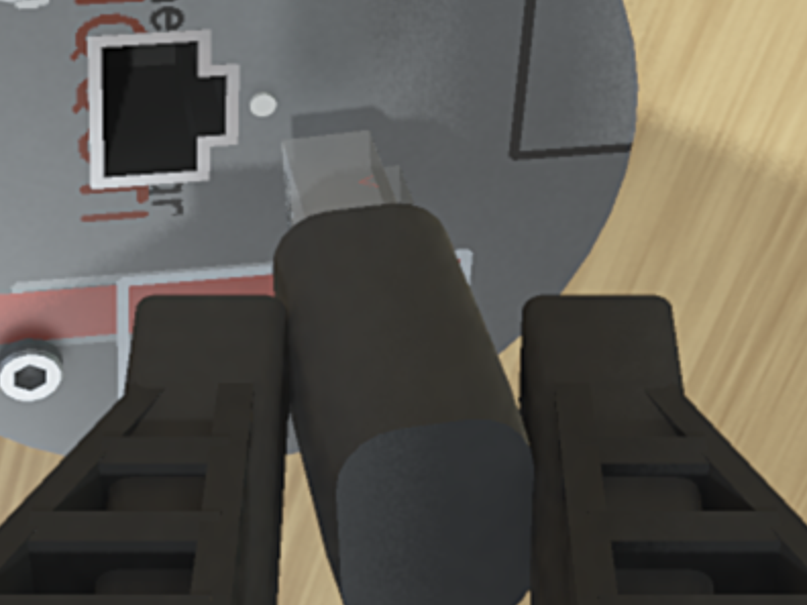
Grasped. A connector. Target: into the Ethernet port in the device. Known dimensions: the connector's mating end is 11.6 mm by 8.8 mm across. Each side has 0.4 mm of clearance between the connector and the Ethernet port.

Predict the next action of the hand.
Swing the connector's tail end 9° to the far side, pivoting on its leading end. Twist it 4° clockwise, as seen from its tail end. Shift the connector 11.7 mm left and 6.7 mm to the near side. Then guide it straight in.
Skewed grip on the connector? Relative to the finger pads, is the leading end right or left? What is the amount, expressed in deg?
Left, 11°
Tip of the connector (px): (328,200)
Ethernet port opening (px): (150,110)
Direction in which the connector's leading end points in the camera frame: [-0.19, -0.42, 0.89]
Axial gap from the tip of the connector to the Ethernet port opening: 7.5 mm
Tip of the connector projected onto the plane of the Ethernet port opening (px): (312,142)
